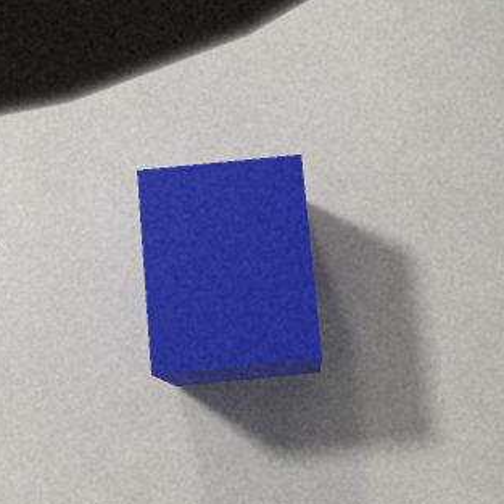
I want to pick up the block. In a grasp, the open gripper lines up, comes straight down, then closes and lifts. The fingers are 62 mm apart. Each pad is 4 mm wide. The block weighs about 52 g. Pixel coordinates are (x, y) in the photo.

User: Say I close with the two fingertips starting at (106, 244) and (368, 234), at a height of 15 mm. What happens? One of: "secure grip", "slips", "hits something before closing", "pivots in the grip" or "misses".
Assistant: secure grip
